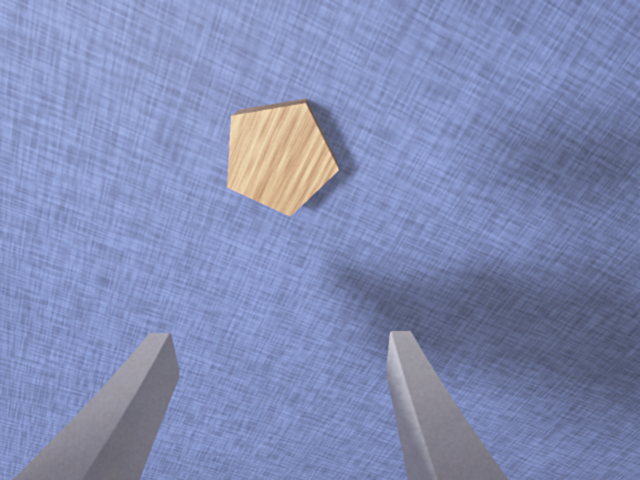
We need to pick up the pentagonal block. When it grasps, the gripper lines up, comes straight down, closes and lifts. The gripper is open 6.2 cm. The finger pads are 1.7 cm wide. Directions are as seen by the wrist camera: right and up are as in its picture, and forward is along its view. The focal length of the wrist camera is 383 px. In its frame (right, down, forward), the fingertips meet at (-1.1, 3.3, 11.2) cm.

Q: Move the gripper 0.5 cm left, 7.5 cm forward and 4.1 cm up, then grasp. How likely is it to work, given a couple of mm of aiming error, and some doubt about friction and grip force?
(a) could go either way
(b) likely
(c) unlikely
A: c

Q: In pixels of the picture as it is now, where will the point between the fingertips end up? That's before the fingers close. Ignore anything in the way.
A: (287, 222)

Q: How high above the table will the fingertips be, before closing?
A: 1.1 cm
